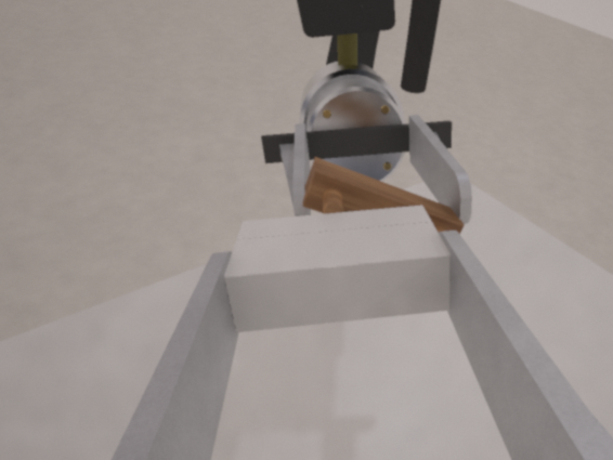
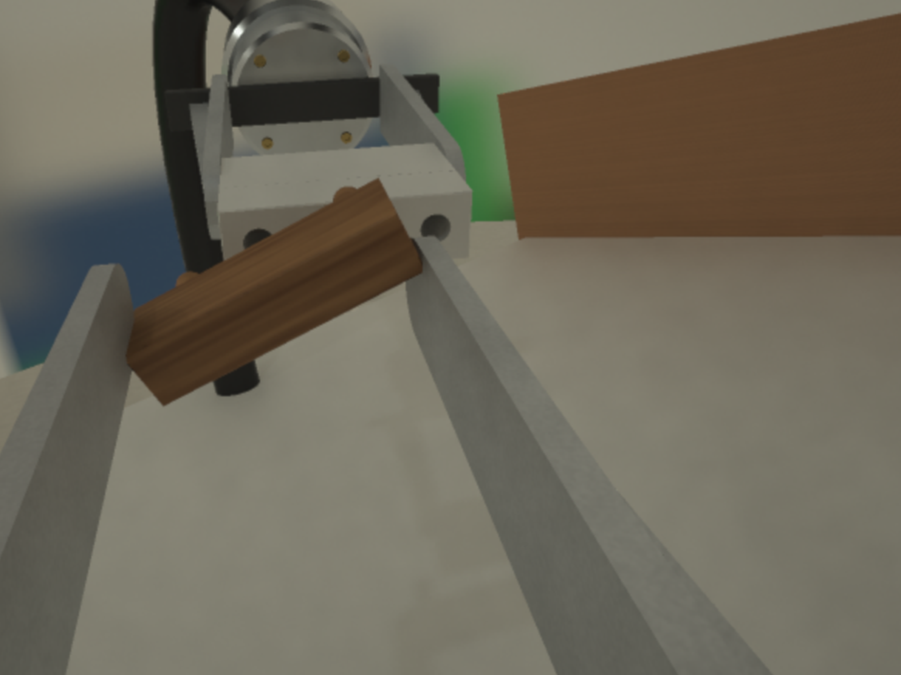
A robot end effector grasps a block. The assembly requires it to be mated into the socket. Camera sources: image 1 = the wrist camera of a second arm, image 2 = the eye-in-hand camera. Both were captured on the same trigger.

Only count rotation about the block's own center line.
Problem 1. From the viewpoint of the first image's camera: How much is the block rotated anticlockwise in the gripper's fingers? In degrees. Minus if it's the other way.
-25

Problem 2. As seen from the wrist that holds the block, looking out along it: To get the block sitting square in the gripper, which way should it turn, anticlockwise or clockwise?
Clockwise

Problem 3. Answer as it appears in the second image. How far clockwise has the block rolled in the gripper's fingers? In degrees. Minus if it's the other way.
-25

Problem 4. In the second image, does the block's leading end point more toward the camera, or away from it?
Away

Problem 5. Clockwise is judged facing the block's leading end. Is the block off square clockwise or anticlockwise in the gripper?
Clockwise
